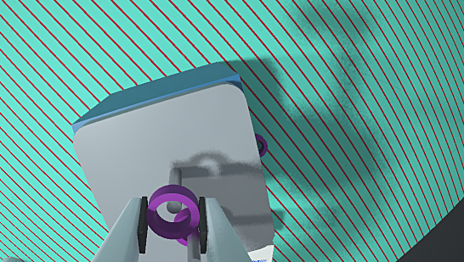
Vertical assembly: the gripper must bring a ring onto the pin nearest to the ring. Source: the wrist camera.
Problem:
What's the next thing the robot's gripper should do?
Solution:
It's lined up and straight, so guide it straight on.
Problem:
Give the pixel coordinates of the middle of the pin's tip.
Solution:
(174, 207)
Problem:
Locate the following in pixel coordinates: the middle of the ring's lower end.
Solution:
(173, 207)
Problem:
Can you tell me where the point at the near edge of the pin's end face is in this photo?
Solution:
(174, 200)
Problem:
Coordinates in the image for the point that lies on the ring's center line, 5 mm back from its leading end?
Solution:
(173, 212)
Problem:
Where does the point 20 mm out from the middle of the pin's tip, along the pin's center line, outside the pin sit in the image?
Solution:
(173, 231)
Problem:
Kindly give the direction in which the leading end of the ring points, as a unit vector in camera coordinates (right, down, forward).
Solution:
[0.02, -0.29, 0.96]
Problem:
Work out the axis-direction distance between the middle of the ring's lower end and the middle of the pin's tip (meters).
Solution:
0.000
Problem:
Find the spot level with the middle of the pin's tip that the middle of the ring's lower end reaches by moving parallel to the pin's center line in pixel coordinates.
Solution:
(173, 206)
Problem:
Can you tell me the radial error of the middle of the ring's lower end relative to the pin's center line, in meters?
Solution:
0.000
